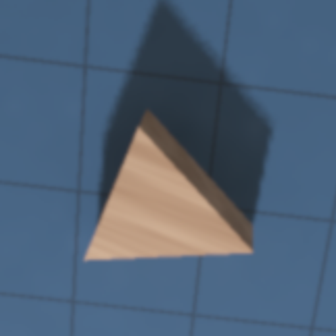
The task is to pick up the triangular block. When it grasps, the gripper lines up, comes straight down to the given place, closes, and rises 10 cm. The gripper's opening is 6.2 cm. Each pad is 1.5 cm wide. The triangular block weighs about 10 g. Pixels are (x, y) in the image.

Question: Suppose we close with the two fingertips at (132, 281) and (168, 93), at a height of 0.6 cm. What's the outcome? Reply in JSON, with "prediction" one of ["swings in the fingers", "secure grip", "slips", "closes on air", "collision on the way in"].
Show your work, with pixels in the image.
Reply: Way in: clear.
The fingers overlap it by 1.1 cm from their tips.
Width at the pads: 4.1 cm
Once gripped, the pads press on it about 10° from head-on.
Weight: about 10 g
Center of mass: (162, 202), 0.7 cm horizontally from the middle of where it's gripped
The pads can hold that.
Answer: {"prediction": "secure grip"}
